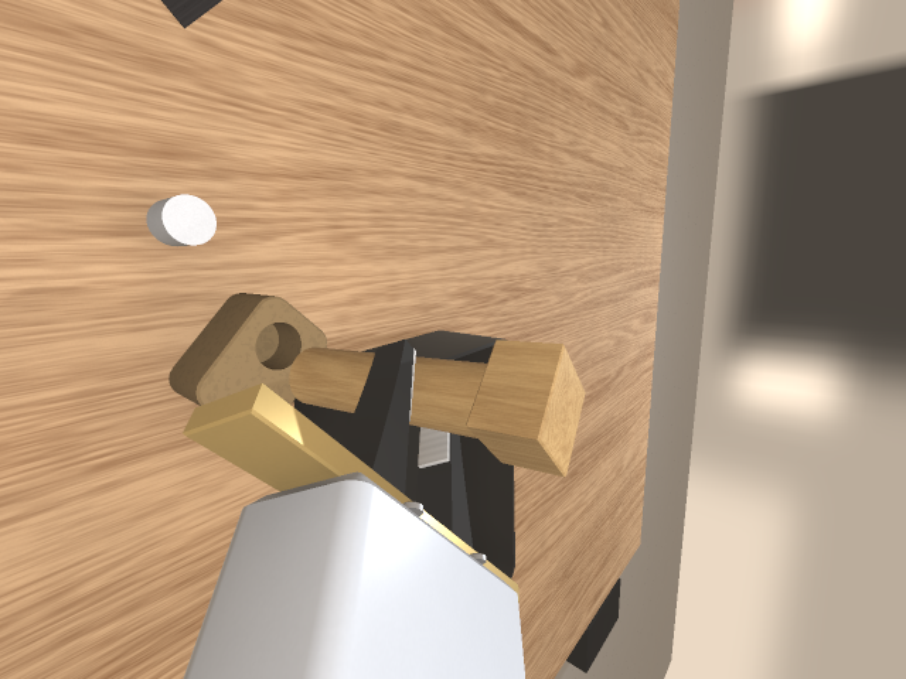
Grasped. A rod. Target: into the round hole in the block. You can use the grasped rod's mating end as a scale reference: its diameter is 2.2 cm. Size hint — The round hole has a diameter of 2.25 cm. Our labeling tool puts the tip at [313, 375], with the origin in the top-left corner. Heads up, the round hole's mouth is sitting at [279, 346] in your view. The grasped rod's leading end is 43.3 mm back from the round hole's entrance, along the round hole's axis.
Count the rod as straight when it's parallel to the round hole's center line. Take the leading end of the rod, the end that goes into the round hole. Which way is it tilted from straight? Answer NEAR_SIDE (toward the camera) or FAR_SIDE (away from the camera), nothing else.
NEAR_SIDE

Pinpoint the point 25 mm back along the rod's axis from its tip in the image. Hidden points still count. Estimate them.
[360, 382]

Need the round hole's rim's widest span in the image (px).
49

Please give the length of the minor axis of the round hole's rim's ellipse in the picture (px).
45

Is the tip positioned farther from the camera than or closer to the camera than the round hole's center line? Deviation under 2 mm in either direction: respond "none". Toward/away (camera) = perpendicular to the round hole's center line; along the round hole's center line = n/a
Closer

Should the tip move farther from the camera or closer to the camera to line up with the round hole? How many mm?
6.6 mm farther

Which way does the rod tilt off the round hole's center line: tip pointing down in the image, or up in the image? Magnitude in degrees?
5 degrees down

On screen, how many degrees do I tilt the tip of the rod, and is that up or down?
5°, up

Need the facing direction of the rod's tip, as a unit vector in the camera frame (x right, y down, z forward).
[-0.84, -0.05, 0.54]

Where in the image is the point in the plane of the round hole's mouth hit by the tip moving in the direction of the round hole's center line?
[260, 359]

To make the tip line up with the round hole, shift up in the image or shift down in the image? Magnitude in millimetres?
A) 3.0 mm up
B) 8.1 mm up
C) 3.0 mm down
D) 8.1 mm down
B

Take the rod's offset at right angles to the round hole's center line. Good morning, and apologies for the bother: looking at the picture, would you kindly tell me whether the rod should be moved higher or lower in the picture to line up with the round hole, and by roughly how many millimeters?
Higher, by 8.1 mm
